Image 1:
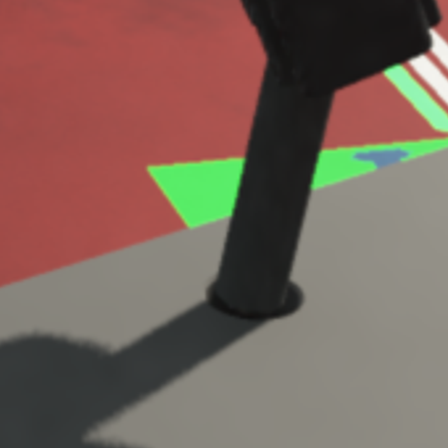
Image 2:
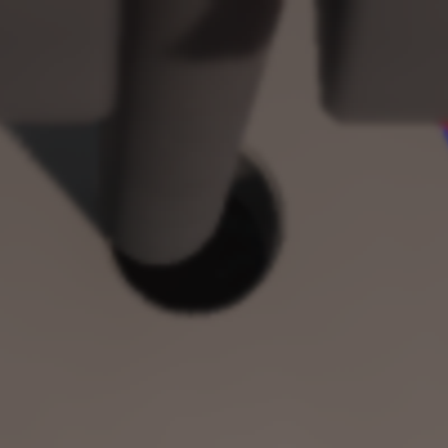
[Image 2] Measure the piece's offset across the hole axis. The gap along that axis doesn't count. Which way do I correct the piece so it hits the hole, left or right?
right
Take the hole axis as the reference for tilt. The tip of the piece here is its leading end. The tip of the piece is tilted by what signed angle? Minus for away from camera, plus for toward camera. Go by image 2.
-6.4°
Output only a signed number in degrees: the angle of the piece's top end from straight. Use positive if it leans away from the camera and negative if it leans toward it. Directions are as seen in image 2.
-6.4
